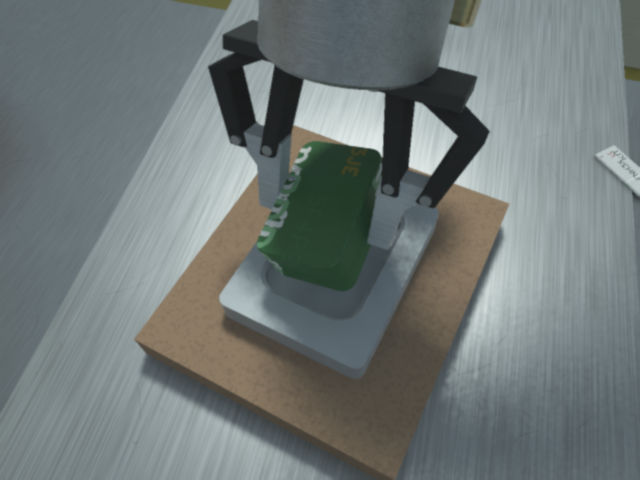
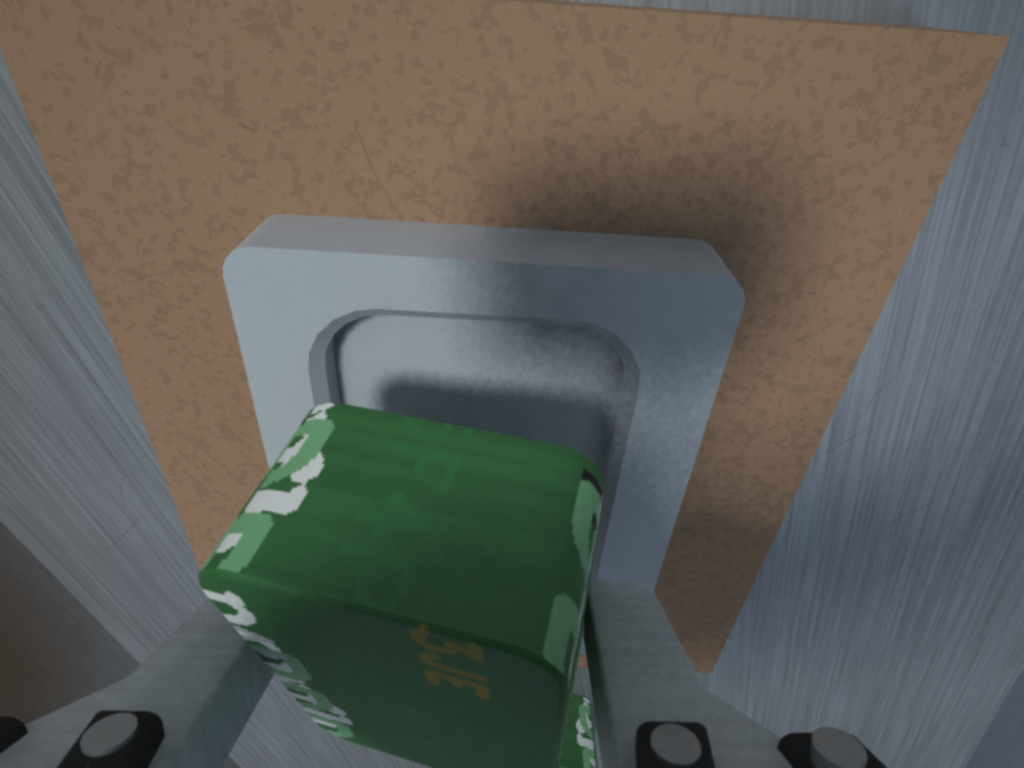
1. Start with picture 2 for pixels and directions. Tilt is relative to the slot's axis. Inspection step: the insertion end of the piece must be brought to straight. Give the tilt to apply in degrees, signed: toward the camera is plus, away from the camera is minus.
-11.8°

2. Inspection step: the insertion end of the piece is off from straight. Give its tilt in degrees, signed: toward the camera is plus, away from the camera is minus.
11.8°

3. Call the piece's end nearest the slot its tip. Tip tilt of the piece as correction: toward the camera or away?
As correction, the tip should be tilted 11.8° away from the camera.

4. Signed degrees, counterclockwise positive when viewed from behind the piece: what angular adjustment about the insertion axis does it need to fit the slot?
-3.5

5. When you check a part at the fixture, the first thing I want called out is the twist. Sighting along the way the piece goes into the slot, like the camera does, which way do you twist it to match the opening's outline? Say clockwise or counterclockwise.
clockwise

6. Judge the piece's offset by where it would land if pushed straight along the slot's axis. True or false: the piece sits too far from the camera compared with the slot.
False

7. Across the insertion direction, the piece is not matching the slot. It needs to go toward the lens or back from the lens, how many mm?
Back from the lens, 1.9 mm.

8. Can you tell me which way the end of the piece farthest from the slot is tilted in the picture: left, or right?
Left

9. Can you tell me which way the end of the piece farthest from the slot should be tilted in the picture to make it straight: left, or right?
Right
